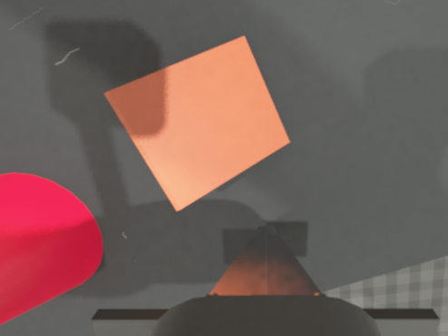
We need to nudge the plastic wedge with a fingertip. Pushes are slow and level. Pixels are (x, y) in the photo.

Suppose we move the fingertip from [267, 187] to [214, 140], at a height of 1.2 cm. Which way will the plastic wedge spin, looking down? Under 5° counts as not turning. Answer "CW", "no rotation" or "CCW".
no rotation
